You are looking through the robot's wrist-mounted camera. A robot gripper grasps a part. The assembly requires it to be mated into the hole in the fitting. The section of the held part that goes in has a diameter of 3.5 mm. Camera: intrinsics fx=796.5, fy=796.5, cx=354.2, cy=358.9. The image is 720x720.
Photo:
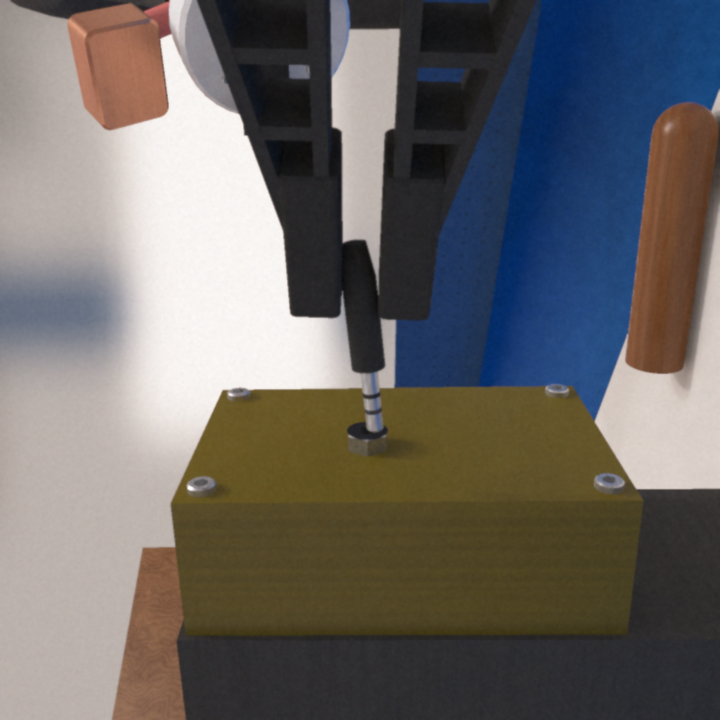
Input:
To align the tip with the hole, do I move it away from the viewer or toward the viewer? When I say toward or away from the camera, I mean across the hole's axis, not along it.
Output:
away
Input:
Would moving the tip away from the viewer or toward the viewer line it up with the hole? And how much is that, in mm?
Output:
away, 21 mm
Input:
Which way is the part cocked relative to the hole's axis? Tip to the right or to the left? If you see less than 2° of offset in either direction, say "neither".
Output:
right
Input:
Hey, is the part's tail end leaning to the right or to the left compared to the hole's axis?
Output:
left
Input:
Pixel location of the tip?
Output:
(375, 429)
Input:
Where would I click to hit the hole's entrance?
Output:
(367, 430)
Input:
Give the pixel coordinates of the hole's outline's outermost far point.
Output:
(367, 426)
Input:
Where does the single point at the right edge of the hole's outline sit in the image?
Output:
(376, 430)
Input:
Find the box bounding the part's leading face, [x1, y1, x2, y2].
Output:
[369, 426, 381, 432]
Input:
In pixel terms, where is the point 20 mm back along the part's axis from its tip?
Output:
(365, 338)
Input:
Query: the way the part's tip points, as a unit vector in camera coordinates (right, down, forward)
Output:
[0.11, 0.93, 0.36]
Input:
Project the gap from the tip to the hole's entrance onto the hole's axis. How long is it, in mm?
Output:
10 mm
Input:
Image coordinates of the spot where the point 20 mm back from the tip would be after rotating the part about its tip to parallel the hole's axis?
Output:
(374, 337)
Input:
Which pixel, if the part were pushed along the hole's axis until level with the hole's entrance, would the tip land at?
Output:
(376, 472)
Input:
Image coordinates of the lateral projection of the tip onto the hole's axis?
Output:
(366, 391)
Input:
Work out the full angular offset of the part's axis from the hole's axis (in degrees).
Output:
5°
